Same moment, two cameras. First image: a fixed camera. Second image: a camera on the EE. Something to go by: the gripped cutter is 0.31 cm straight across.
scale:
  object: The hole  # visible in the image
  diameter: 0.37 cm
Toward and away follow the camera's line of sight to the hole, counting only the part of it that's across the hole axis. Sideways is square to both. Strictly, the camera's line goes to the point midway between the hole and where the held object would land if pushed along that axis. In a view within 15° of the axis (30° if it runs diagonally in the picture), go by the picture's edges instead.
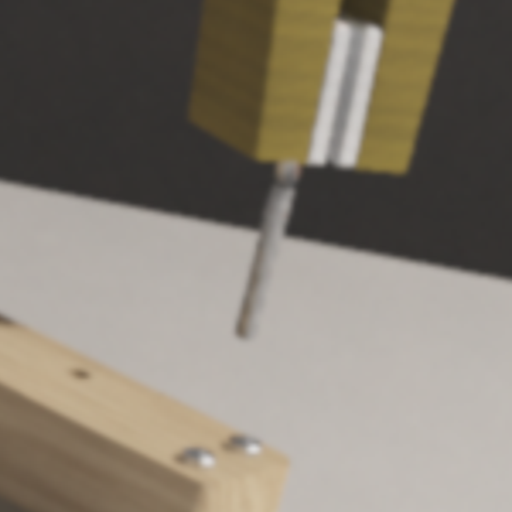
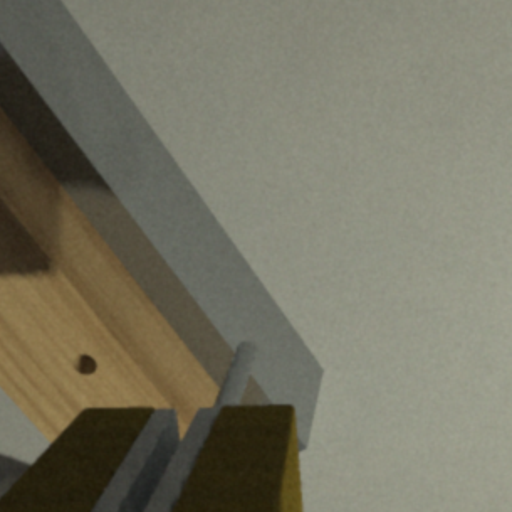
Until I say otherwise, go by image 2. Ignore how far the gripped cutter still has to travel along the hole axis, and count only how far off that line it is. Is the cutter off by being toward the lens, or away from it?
Toward the lens, 18.9 mm.
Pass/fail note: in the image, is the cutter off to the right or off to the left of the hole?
Off to the right
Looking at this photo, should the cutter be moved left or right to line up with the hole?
It should be moved left.
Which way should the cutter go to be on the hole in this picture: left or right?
left
